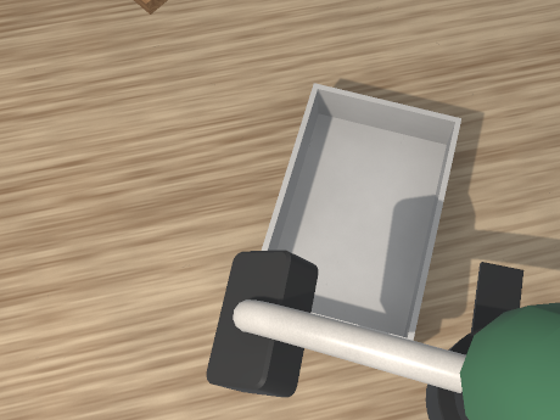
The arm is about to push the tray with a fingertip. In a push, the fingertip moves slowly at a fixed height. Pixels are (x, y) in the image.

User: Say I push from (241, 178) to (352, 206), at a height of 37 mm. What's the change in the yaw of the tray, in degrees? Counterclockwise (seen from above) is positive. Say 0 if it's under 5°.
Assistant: 0
